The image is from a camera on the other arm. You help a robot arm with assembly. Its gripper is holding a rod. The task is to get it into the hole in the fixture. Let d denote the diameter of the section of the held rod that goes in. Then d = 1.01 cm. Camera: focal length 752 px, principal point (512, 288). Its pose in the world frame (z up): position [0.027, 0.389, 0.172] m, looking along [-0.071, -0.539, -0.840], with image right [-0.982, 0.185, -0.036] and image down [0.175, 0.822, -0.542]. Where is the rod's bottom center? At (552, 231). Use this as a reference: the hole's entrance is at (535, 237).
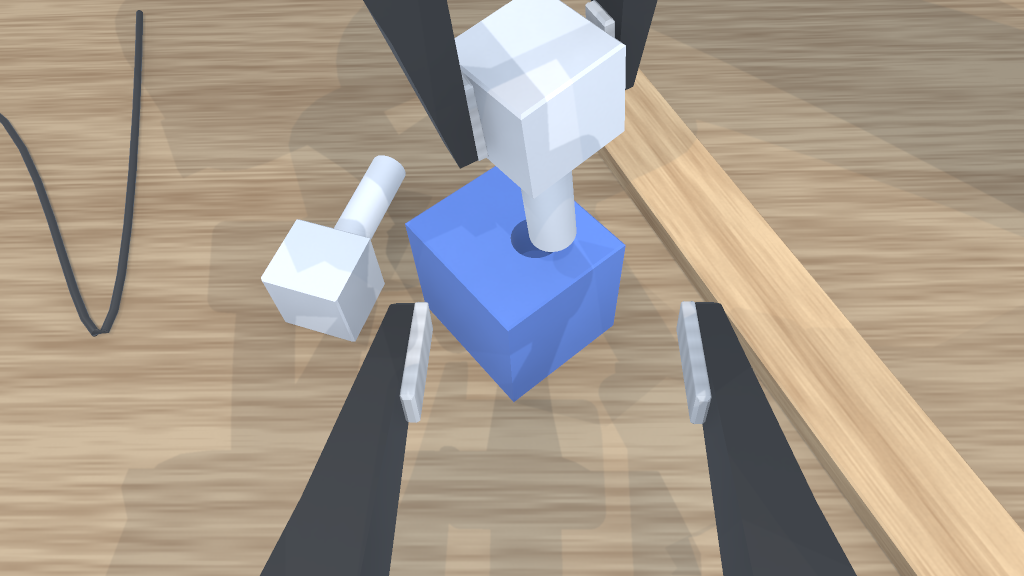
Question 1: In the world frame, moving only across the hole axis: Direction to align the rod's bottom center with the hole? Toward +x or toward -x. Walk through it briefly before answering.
Move to the right ≈ -3.7 mm, along [-0.98, 0.21, 0.00]
Move further from the camera ≈ 4.7 mm, along [-0.21, -0.98, 0.00]
x: -3.7 × -0.98 + 4.7 × -0.21 = 2.6 mm
=> +x
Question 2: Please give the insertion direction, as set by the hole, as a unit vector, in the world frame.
[0.00, 0.00, -1.00]
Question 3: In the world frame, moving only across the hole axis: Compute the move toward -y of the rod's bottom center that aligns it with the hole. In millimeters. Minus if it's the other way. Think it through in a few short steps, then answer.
Move to the right ≈ -3.7 mm, along [-0.98, 0.21, 0.00]
Move further from the camera ≈ 4.7 mm, along [-0.21, -0.98, 0.00]
y: -3.7 × 0.21 + 4.7 × -0.98 = -5.4 mm
=> +5.4
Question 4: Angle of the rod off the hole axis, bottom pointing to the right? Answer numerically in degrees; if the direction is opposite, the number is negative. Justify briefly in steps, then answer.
Bottom at (552, 231)
50 mm back along its center line: (529, 49)
If it were straight, that would be at (555, 37)
The difference has a component of 26.3 px to the left
At about 6.46 px/mm, that's 26.3 / 6.46 = 4.1 mm
Its top leans asin(4.1 / 50) = 5° that way, so its bottom points to the right
=> +5
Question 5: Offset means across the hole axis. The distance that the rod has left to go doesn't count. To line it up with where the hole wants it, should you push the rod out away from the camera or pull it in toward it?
Push out
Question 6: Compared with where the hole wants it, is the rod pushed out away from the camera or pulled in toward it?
Pulled in
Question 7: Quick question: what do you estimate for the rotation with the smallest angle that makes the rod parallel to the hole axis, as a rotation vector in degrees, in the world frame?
[2, -5, 0]
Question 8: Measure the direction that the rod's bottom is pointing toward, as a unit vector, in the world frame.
[-0.09, -0.03, -1.00]
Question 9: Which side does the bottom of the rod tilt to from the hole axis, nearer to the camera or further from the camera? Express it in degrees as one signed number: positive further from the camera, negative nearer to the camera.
+3
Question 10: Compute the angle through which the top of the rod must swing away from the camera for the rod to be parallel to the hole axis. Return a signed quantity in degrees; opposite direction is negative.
+3
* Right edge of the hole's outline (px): (560, 237)
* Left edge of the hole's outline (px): (510, 237)
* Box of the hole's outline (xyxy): [510, 217, 560, 258]
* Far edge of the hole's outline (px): (535, 217)
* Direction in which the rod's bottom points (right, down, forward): [0.12, 0.50, 0.86]
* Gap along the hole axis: 8.3 mm
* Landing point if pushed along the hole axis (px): (552, 254)
